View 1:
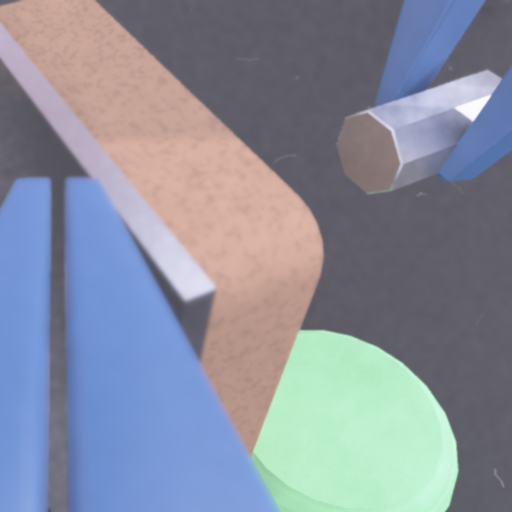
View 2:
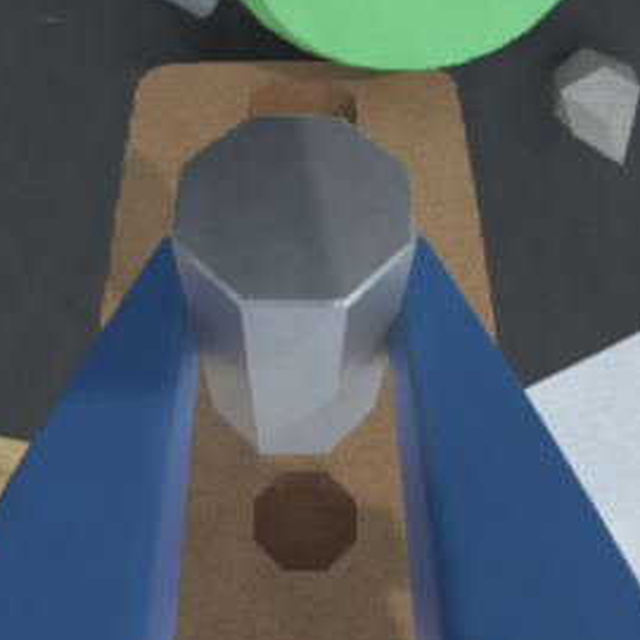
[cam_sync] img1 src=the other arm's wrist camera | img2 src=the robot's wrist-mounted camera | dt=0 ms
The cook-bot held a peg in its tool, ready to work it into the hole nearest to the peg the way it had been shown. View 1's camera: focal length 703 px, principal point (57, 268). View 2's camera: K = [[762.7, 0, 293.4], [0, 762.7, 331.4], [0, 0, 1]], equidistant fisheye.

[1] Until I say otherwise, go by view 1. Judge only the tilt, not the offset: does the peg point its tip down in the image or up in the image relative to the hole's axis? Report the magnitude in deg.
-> 0 degrees

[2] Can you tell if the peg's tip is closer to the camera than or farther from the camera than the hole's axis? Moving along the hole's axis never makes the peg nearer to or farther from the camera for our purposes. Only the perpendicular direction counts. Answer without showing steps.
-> farther

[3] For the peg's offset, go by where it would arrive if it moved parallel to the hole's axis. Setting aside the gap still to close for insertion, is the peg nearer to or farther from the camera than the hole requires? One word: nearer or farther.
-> farther
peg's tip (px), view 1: (366, 153)
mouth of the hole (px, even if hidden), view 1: (164, 218)
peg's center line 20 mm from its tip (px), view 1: (435, 129)
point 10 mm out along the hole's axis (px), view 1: (207, 202)
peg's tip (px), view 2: (293, 379)
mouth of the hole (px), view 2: (305, 520)
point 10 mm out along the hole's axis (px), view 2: (305, 507)
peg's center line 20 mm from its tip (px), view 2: (293, 296)
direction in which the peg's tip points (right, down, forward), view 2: [0.00, 0.45, 0.89]
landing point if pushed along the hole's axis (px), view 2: (294, 493)
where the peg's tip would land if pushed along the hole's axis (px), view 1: (157, 230)
